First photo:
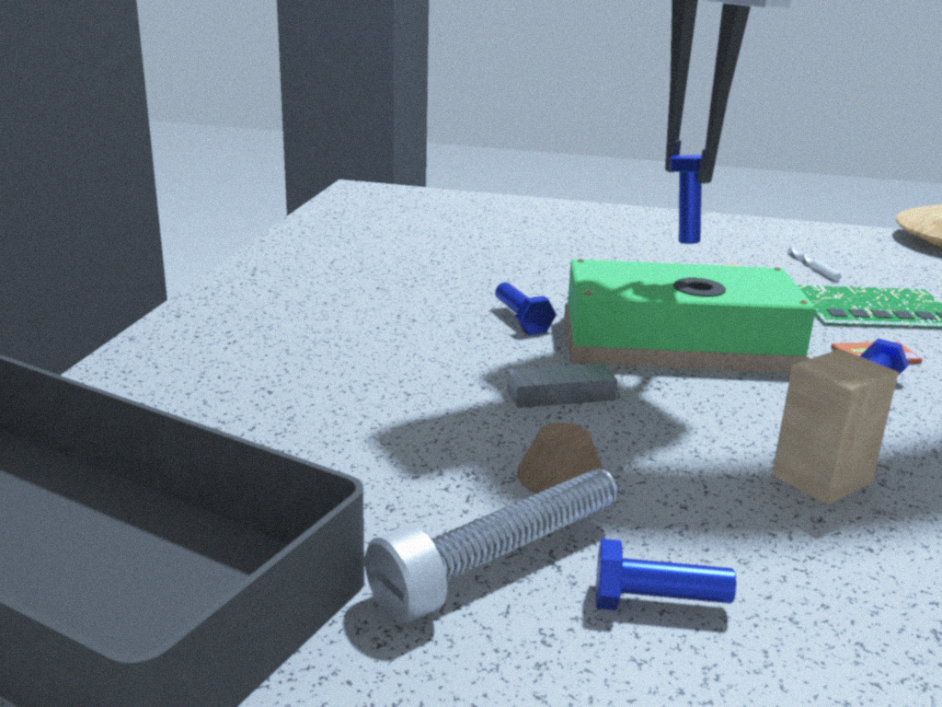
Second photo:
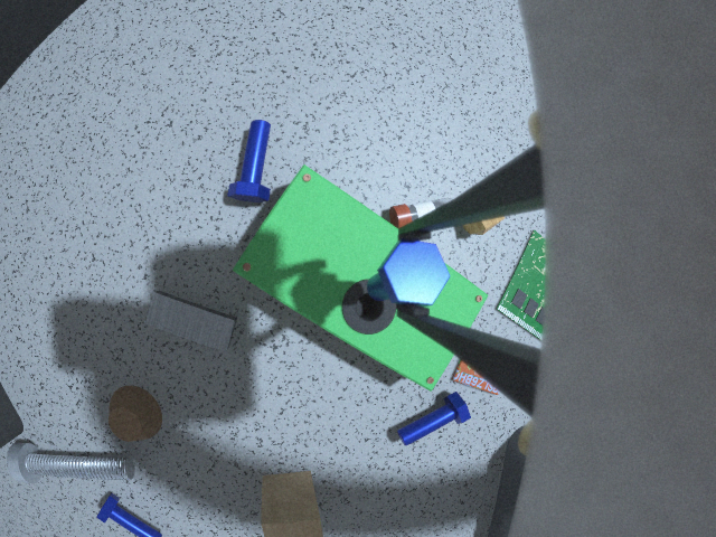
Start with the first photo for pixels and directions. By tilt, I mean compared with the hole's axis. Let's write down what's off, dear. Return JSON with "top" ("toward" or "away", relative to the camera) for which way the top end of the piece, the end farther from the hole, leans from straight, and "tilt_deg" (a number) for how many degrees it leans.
{"top": "away", "tilt_deg": 7}
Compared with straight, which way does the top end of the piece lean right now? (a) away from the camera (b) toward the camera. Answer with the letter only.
a
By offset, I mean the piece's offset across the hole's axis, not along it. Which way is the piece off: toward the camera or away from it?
Away from the camera, 7.3 mm.
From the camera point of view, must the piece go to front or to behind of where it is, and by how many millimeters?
To front, 7.3 mm
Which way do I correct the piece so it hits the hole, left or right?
right
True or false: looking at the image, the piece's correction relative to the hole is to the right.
True
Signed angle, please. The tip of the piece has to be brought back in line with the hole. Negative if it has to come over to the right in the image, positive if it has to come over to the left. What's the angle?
7°
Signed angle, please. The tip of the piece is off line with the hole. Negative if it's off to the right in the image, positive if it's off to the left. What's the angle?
-7°
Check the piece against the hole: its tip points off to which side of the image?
Right
